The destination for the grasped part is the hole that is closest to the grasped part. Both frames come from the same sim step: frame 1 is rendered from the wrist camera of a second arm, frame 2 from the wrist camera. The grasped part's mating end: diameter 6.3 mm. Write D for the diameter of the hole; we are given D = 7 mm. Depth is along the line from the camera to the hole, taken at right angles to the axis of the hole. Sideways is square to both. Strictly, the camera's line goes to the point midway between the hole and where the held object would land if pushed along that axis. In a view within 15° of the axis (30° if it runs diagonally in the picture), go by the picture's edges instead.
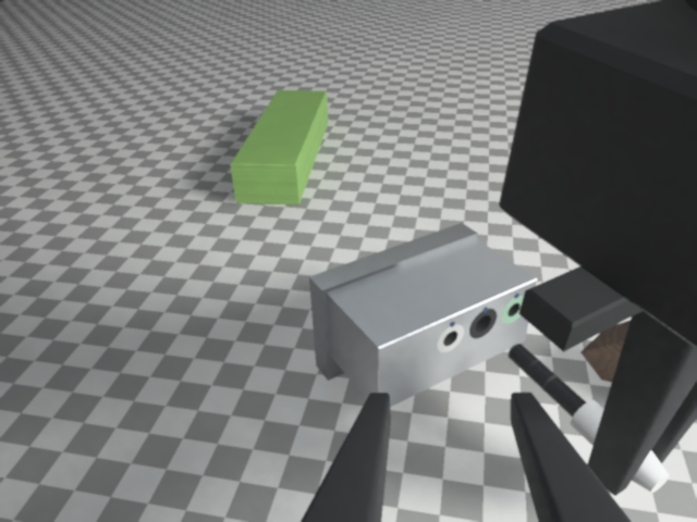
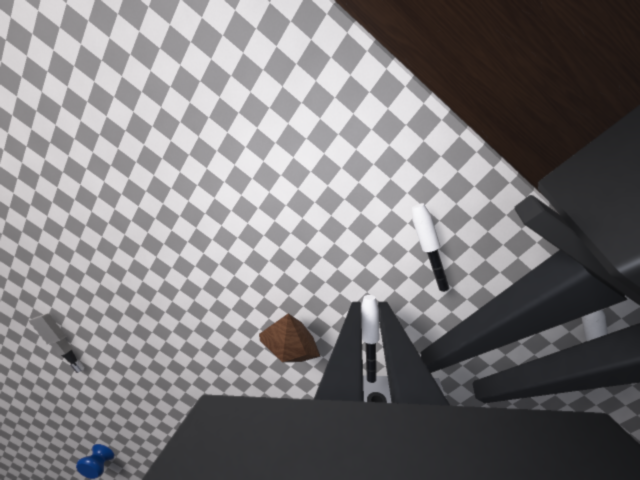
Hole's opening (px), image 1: x=483, y=323
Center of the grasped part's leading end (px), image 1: x=513, y=349
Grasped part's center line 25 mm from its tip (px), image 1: x=570, y=401
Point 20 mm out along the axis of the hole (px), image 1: x=525, y=357
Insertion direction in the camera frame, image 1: [-0.51, -0.48, 0.72]
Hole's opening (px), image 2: x=376, y=400
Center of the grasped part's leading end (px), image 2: x=371, y=380
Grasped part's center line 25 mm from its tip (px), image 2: x=370, y=345
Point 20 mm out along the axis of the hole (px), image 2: x=376, y=375
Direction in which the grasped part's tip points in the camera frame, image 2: [0.06, 0.97, 0.25]
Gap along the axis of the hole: 12 mm
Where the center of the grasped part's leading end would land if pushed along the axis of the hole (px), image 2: x=371, y=395
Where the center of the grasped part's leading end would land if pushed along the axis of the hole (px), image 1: x=488, y=329
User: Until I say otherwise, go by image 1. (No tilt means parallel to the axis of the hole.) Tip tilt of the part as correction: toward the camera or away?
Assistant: As correction, the tip should be tilted 4° away from the camera.
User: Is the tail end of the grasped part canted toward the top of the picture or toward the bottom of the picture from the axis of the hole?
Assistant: Down
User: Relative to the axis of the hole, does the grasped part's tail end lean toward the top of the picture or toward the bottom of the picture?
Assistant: Down
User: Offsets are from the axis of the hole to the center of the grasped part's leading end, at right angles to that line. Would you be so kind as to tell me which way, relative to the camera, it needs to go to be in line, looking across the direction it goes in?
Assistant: Toward the camera
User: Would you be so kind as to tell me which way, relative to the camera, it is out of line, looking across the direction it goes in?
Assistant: Away from the camera
